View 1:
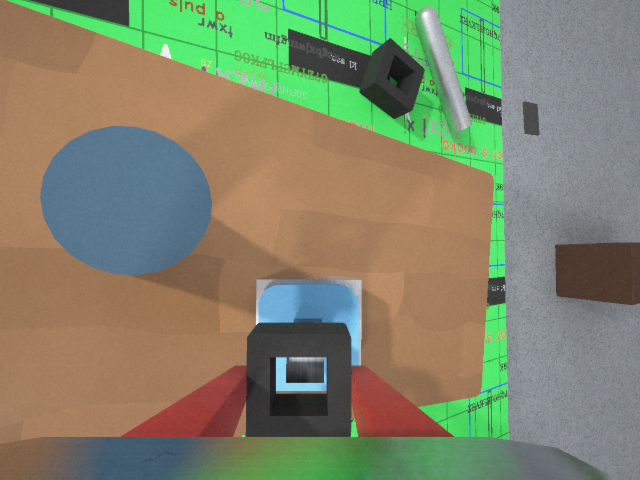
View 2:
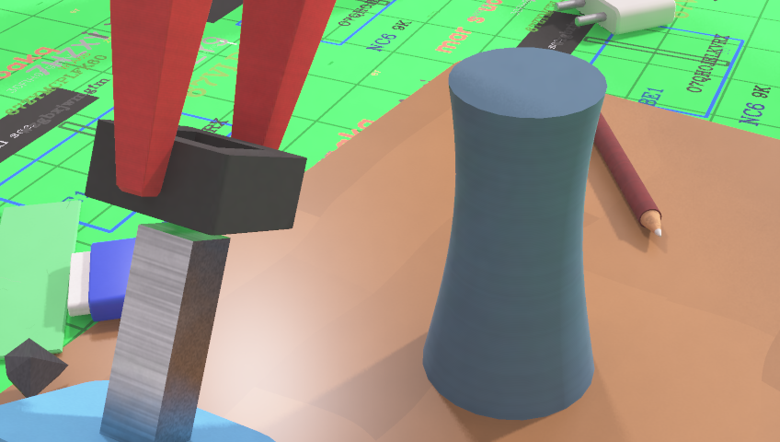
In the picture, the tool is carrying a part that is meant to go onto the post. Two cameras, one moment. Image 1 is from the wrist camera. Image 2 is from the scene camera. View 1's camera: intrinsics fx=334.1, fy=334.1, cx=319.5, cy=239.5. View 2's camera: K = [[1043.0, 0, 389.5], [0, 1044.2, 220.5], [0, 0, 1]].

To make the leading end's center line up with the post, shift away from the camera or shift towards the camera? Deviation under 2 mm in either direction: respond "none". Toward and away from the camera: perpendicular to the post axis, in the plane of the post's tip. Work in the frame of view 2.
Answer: none

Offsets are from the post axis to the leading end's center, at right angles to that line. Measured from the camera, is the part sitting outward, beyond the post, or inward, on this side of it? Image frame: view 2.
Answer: Outward

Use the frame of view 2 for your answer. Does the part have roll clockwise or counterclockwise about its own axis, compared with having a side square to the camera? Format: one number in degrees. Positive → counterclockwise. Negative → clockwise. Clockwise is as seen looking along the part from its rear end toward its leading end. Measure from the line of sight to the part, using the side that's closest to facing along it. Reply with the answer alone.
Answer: -34

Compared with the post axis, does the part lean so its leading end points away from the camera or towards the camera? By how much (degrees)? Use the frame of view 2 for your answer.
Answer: 0°

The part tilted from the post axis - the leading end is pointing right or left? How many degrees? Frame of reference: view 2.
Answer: 0°

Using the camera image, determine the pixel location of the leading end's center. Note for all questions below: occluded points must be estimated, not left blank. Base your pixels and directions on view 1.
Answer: [301, 368]

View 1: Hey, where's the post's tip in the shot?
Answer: [305, 364]

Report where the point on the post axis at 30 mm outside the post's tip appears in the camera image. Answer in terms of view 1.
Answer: [302, 396]

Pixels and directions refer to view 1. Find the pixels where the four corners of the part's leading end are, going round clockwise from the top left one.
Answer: [256, 322], [346, 322], [346, 414], [255, 414]

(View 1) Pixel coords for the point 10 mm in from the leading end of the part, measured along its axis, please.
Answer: [300, 377]

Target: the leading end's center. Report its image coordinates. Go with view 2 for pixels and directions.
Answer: [192, 212]

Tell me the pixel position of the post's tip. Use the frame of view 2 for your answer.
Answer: [185, 231]

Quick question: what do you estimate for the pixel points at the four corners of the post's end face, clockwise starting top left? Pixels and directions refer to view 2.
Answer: [138, 224], [178, 221], [230, 237], [193, 241]

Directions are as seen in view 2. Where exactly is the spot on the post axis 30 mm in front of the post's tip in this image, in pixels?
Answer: [209, 105]

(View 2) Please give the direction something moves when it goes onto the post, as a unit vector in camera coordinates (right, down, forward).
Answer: [-0.21, 0.97, 0.13]

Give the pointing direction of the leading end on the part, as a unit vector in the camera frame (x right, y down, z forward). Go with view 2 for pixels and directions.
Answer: [-0.21, 0.97, 0.13]

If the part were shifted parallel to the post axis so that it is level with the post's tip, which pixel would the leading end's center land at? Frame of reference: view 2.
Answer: [188, 230]

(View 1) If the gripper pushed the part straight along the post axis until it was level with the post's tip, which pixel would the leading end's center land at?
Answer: [301, 364]

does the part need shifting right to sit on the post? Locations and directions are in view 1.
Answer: yes

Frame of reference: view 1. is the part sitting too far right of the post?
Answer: no
